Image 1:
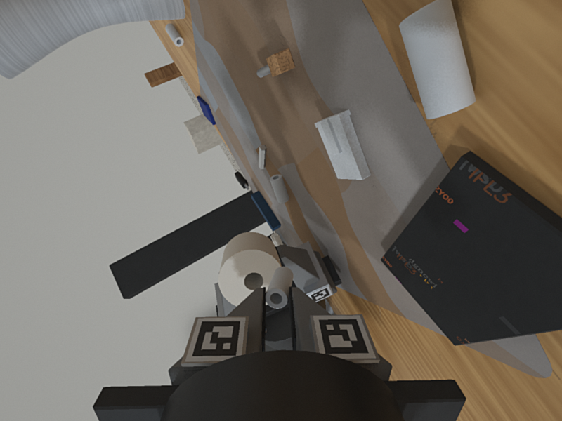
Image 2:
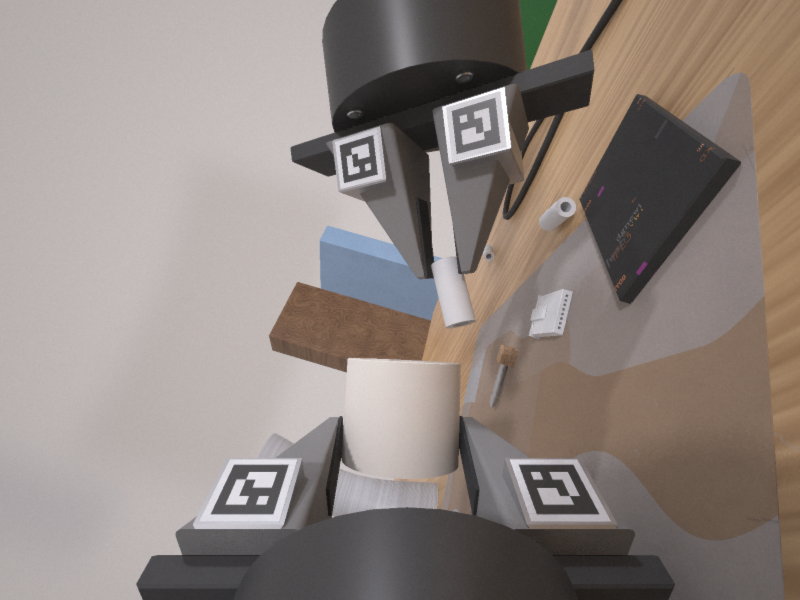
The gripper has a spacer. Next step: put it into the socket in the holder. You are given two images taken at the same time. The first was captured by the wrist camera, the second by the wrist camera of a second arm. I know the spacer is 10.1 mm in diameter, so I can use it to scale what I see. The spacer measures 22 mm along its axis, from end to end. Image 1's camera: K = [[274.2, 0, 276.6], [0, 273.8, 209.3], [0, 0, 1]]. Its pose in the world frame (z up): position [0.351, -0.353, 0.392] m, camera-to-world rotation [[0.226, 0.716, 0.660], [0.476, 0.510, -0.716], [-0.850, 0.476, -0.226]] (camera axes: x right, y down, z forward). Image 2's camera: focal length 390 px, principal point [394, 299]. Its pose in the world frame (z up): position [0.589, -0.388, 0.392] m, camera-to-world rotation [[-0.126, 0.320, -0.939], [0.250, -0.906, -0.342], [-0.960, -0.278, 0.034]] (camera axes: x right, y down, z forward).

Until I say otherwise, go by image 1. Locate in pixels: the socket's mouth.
[253, 281]
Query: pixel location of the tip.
[283, 275]
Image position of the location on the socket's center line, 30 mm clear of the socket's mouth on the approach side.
[255, 313]
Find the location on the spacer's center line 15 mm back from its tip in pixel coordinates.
[278, 290]
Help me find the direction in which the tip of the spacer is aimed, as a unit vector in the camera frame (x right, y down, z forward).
[0.17, -0.22, 0.96]
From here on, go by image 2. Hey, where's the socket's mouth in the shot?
[406, 361]
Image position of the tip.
[460, 324]
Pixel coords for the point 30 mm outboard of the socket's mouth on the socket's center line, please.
[410, 269]
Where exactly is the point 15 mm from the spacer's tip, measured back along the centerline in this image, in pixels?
[450, 281]
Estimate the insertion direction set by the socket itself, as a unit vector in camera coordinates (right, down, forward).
[-0.05, 0.99, -0.14]
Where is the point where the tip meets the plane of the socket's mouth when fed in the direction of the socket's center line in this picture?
[459, 363]
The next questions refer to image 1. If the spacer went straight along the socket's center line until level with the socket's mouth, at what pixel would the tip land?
[280, 265]
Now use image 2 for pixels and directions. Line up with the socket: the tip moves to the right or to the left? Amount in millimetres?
17.2 mm left
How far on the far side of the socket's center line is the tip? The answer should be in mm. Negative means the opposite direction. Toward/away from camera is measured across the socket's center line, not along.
3.7
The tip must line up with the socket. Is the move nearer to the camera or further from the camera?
nearer
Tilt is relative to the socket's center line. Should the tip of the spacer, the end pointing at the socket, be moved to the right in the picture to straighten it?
No
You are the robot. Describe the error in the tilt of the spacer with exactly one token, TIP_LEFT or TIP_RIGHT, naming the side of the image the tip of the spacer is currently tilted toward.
TIP_RIGHT
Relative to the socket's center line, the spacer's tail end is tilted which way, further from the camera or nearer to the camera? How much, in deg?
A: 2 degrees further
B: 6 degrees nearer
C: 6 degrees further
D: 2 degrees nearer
C
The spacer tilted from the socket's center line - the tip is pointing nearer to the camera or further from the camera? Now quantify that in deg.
6 degrees nearer
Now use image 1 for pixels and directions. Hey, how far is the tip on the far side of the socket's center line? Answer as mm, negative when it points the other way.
-7.0
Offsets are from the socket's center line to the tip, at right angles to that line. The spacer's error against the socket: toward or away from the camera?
Toward
